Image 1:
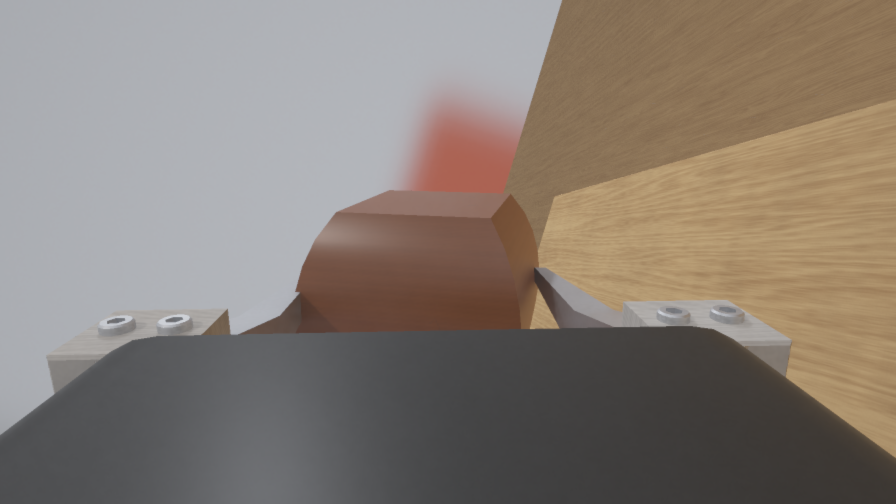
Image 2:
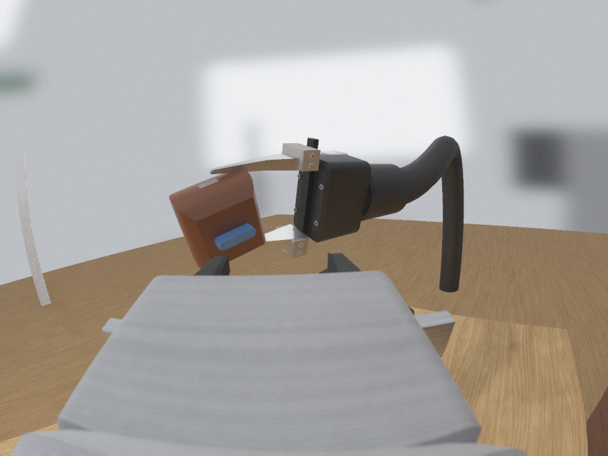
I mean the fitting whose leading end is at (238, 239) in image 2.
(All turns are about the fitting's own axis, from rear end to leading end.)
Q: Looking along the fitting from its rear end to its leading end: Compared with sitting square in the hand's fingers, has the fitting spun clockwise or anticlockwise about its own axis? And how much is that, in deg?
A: 15.4° clockwise
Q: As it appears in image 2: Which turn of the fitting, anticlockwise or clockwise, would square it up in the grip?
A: clockwise
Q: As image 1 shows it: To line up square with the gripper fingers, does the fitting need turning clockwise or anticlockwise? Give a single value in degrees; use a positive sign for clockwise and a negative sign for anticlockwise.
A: -15.4
